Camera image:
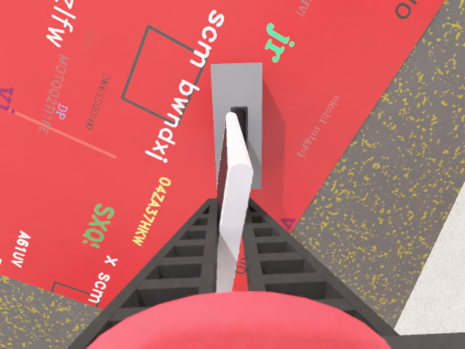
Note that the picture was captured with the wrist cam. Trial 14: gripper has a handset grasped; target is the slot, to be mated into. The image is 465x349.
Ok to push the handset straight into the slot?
No. Turn the handset 10 deg anticlockwise, as seen from its rear end. Shift the handset 10.4 mm to the right and 1.5 mm toward the top of the picture. Then guide it straight in.

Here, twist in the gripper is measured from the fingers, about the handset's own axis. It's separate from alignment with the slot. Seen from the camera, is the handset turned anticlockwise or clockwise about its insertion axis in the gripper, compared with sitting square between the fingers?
Clockwise

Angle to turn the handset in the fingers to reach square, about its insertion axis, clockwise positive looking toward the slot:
-10°

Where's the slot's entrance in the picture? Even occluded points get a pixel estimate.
(239, 146)

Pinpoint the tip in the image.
(226, 148)

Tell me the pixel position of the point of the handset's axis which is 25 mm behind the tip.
(227, 157)

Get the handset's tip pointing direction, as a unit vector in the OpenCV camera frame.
[-0.03, -0.34, 0.94]

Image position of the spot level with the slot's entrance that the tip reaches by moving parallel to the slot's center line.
(226, 148)

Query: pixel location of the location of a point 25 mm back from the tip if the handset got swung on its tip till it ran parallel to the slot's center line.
(227, 157)
